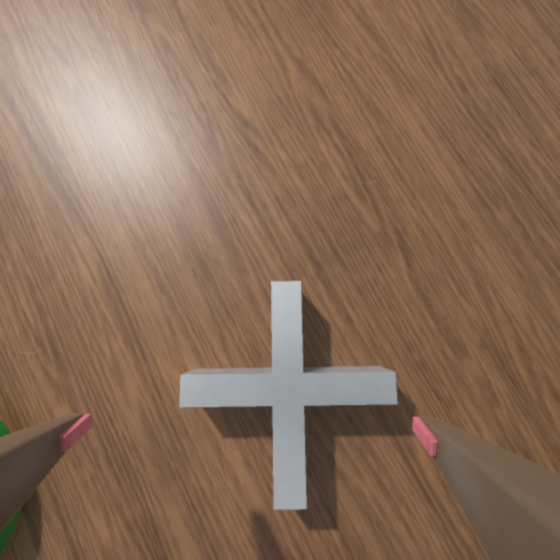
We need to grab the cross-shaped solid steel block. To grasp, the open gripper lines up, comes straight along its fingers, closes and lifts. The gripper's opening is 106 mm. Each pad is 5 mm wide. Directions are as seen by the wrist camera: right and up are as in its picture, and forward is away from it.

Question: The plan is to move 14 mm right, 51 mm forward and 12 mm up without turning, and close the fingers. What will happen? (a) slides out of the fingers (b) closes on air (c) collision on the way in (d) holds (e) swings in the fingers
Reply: b

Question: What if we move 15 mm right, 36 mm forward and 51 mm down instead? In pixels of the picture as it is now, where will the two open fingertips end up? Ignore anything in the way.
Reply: (173, 501) and (414, 504)

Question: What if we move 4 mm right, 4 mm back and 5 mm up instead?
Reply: (97, 408) and (428, 411)

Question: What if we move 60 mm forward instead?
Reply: (158, 370) and (365, 372)

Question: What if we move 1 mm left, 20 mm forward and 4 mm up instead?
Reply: (118, 387) and (388, 389)

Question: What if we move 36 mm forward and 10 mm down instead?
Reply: (138, 407) and (379, 410)

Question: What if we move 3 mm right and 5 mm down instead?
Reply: (102, 435) and (421, 438)
